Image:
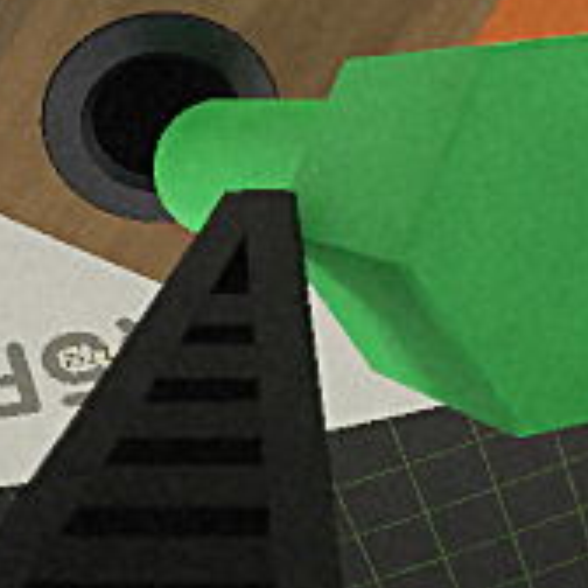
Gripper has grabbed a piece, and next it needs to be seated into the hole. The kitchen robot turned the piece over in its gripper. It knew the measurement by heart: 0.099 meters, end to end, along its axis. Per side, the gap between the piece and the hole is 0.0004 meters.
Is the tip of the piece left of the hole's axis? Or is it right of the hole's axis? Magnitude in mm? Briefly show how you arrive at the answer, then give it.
Tip at (222, 168), hole at (161, 123)
Gap along the axis ≈ 12.0 mm
Pushed straight in, it lands at (215, 121)
Its miss has a component of 53.4 px right
Scale that way ≈ 7.73 px/mm
Offset = 53.4 / 7.73 = 6.9 mm
Answer: right, 6.9 mm

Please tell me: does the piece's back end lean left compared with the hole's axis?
no

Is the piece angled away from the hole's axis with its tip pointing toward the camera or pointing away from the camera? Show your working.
Tip at (222, 168)
50 mm back along its center line: (356, 191)
If it were straight, that would be at (265, 427)
The difference has a component of 182.4 px toward the camera
At about 8.45 px/mm, that's 182.4 / 8.45 = 21.6 mm
Its back end leans asin(21.6 / 50) = 26° that way, so its tip points away from the camera
Answer: away

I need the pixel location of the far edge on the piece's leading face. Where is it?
(238, 234)

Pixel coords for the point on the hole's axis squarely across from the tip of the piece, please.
(165, 170)
